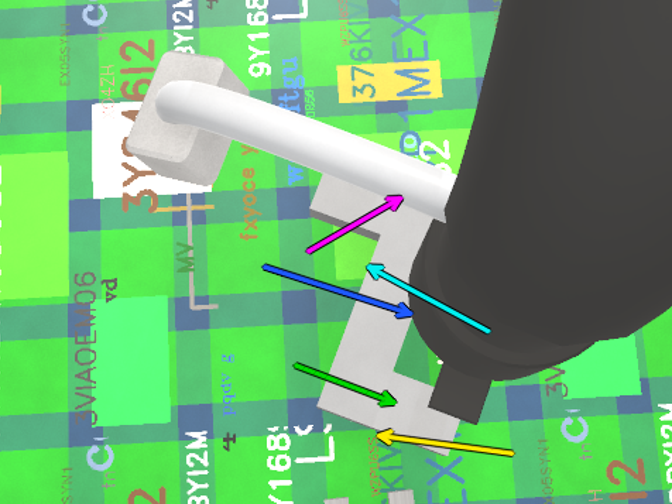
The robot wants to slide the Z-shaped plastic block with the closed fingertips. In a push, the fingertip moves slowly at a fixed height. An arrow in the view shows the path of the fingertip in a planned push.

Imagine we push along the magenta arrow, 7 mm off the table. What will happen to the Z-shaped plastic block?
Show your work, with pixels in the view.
The push goes from (308, 251) to (400, 198).
In the view, it goes mostly right.
The center of mass is at (385, 304).
The push's line passes above the center of mass.
Pushing right, above the center of mass, turns it clockwise.
Answer: It slides, and turns clockwise by about 25° (seen from above).
